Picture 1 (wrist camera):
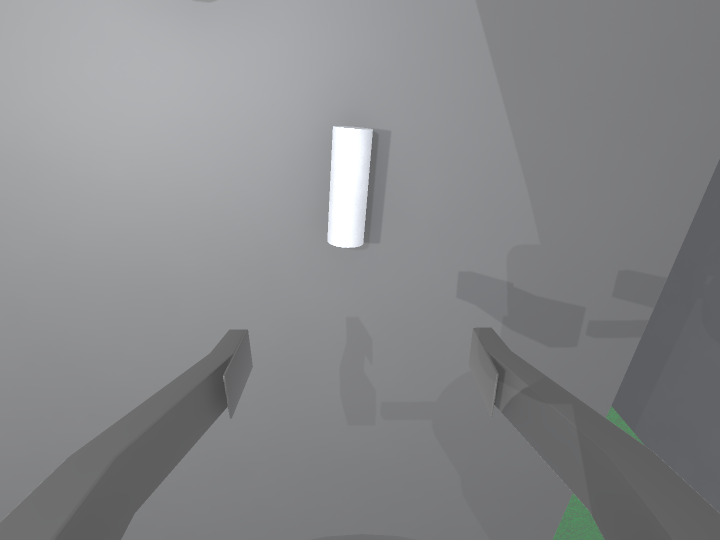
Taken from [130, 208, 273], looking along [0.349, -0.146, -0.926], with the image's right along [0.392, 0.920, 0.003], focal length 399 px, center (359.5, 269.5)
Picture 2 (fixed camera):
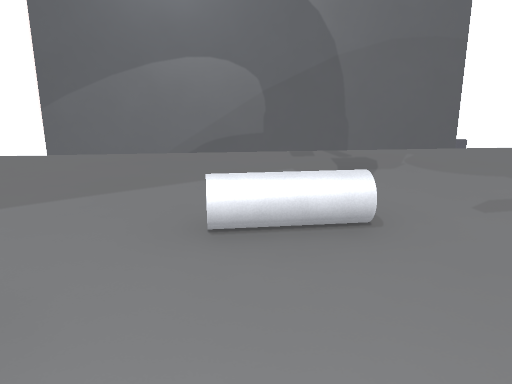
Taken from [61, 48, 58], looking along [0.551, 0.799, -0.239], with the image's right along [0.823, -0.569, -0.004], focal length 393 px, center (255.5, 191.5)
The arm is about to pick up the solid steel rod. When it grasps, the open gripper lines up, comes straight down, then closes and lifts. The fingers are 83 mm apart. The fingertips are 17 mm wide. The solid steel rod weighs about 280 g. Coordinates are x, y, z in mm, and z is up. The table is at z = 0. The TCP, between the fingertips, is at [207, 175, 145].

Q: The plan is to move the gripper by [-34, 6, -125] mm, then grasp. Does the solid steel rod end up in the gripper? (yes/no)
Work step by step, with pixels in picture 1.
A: Open fingertips: [281, 193] and [412, 192]
Their height above the table: 20 mm
Way in: clear.
The fingers overlap it by 4 mm from their tips.
They meet a corner or a slope.
That's too steep for friction to hold.
Answer: no
